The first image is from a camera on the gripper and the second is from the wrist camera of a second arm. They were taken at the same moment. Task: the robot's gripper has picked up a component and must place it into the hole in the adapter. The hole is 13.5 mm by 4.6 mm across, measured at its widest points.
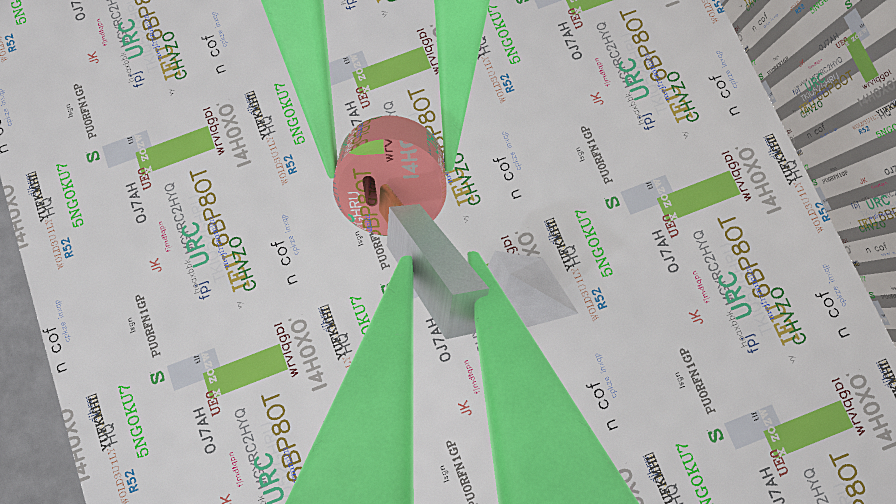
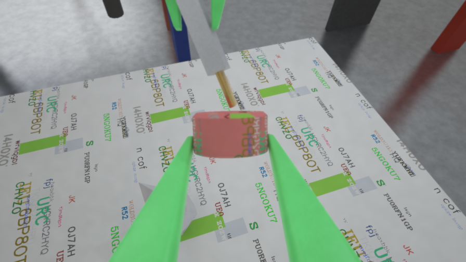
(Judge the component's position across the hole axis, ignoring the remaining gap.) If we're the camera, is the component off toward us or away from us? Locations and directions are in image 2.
away from us

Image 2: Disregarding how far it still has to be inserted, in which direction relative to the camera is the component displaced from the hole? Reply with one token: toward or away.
away

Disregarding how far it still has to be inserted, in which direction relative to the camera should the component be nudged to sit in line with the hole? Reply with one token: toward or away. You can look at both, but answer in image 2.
toward

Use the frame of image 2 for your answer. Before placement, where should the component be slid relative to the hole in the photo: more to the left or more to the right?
It should be slid more to the right.

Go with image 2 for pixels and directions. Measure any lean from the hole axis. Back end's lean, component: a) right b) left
b

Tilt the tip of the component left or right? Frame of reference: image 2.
Left

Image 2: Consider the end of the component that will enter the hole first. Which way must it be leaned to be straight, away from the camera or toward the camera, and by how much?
Toward the camera, 3.7°
